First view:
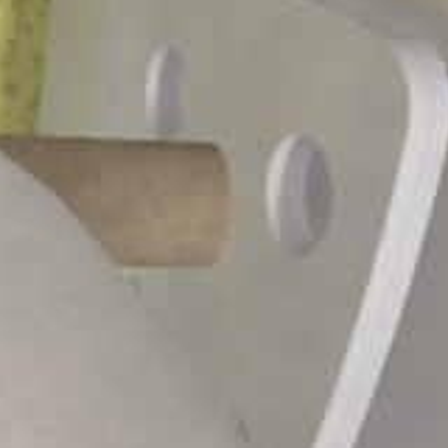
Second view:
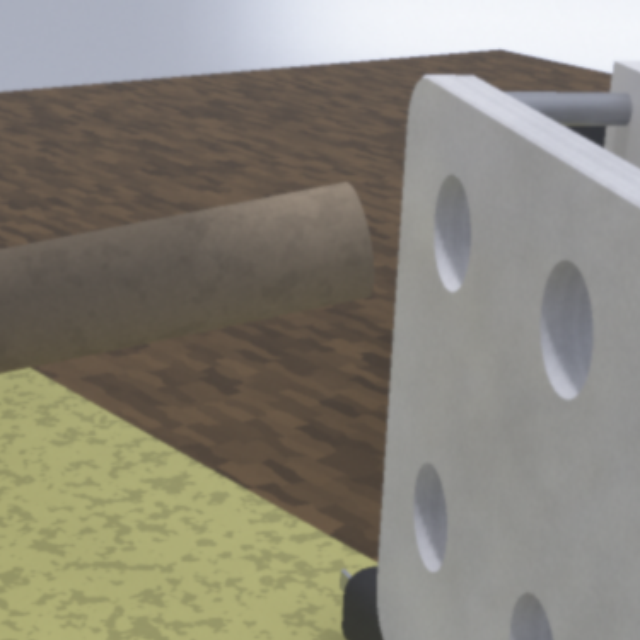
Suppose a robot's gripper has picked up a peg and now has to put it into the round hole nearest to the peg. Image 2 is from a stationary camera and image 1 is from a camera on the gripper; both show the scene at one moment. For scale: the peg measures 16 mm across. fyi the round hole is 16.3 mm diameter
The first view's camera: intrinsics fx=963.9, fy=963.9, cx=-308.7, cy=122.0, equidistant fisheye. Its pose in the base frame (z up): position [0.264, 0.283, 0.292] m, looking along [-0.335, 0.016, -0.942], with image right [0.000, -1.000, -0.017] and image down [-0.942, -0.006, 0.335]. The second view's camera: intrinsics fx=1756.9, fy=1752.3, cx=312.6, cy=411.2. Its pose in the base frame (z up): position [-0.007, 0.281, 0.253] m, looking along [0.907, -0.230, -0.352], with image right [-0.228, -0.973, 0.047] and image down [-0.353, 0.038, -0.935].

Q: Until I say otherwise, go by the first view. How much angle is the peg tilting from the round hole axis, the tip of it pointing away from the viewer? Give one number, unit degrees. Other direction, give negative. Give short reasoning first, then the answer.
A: Tip at (208, 205)
10 mm back along its center line: (136, 203)
If it were straight, that would be at (140, 207)
The difference has a component of 5.6 px away from the viewer
At about 3.32 px/mm, that's 5.6 / 3.32 = 1.7 mm
Its tail end leans asin(1.7 / 10) = 10° that way, so its tip points toward the viewer
Answer: -10

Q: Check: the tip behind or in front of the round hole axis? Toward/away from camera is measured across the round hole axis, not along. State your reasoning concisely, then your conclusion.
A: The first view: tip at (208, 205), round hole at (298, 195)
The second view: tip at (356, 240), round hole at (451, 233)
Let g be the gap along the axis, d the offset away from the first view's camera, and s the offset downward in the first view
s ≈ 0.9 mm
In the first view it looks 12.0 mm out along the axis: 0.82 g + 0.57 d = 12.0
In the second view it looks 0.7 mm across the axis (down is positive): 0.99 d - 0.16 s = 0.7
Solving: g = 14.0 mm, d = 0.9 mm
Answer: behind

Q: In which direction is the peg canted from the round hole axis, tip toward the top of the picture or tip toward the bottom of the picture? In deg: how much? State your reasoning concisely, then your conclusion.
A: Tip at (208, 205)
10 mm back along its center line: (136, 203)
If it were straight, that would be at (140, 207)
The difference has a component of 4.4 px toward the top of the picture
At about 7.99 px/mm, that's 4.4 / 7.99 = 0.6 mm
Its tail end leans asin(0.6 / 10) = 3° that way, so its tip points toward the bottom of the picture
Answer: down, 3°

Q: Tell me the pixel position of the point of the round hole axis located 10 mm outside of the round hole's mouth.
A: (237, 197)

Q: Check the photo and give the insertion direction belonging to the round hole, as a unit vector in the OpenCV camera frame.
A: [1.00, 0.00, -0.02]

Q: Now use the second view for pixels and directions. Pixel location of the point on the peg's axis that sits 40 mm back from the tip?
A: (67, 298)

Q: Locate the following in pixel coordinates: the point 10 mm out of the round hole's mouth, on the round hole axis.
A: (382, 234)

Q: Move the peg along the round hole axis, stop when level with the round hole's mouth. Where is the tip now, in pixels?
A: (454, 238)

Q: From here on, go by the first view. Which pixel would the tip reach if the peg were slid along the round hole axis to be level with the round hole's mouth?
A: (294, 201)
